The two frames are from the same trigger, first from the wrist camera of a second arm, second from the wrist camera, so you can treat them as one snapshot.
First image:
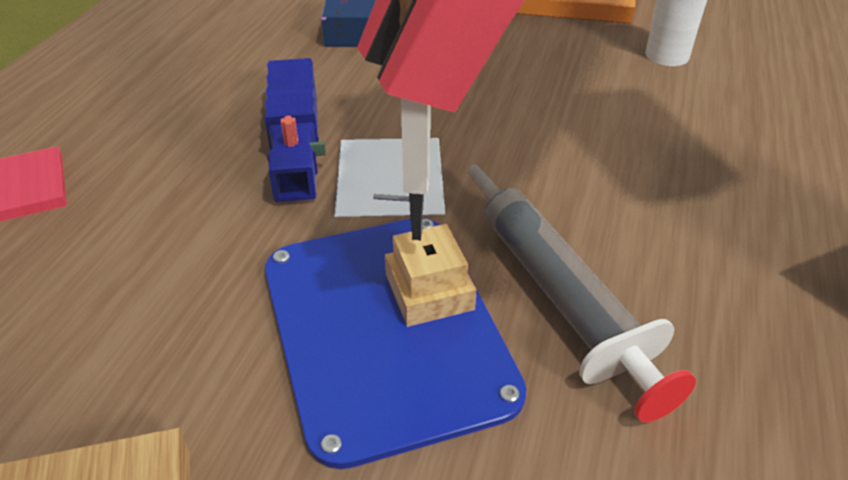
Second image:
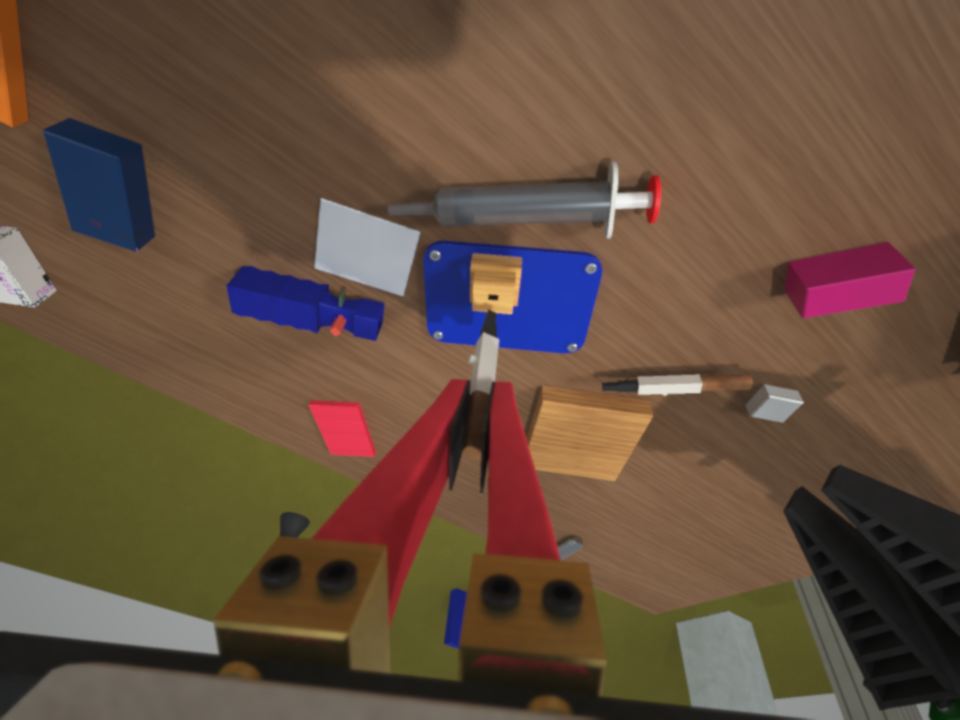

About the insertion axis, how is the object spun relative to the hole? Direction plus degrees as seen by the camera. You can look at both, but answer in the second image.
CW 24°
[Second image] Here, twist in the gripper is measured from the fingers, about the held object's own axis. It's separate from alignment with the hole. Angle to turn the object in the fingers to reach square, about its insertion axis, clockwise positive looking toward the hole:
-27°
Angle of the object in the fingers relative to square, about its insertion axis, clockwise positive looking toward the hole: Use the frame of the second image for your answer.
+27°
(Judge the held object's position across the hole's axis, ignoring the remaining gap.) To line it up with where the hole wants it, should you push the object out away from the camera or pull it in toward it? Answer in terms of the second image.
Pull in
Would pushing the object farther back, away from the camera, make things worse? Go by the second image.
Yes
